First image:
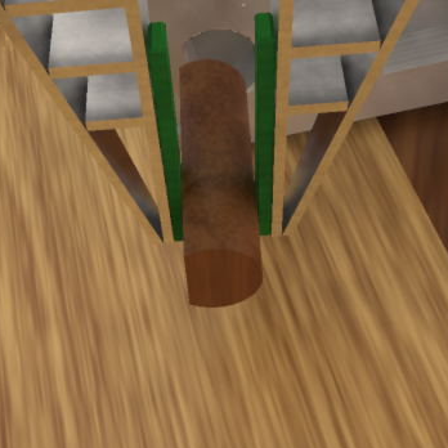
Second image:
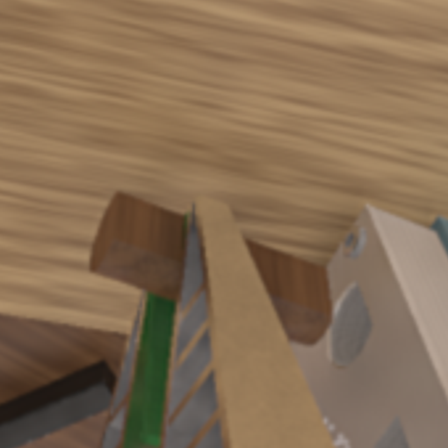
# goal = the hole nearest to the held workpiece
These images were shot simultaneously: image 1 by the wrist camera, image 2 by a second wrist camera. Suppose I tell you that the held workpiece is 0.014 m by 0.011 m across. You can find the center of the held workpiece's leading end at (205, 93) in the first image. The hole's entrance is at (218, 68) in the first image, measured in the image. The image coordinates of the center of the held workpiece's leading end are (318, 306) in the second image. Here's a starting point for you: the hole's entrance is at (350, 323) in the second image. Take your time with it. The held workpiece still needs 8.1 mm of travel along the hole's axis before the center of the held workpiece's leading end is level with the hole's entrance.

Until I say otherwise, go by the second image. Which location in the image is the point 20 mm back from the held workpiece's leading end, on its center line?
(214, 269)
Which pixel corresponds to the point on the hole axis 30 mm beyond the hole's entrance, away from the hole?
(197, 269)
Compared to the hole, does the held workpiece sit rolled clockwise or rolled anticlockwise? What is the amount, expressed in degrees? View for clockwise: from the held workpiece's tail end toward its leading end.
10° clockwise
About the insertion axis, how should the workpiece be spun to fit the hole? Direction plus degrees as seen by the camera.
CCW 10°
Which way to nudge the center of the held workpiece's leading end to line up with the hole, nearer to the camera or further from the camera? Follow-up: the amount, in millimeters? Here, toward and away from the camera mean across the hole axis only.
3 mm further
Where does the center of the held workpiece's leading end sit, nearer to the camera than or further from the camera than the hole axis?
Nearer
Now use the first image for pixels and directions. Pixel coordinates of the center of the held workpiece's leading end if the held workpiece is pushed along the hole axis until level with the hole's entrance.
(203, 62)
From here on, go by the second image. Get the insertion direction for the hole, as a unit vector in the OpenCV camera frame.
[0.90, 0.35, 0.27]
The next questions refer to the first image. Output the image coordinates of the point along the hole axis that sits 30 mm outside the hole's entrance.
(226, 194)
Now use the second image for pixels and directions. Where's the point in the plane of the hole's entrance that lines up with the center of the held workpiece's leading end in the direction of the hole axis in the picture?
(358, 321)
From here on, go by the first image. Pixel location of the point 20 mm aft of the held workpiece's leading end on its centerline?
(209, 180)
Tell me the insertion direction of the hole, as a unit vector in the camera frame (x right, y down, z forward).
[-0.01, -0.85, 0.53]
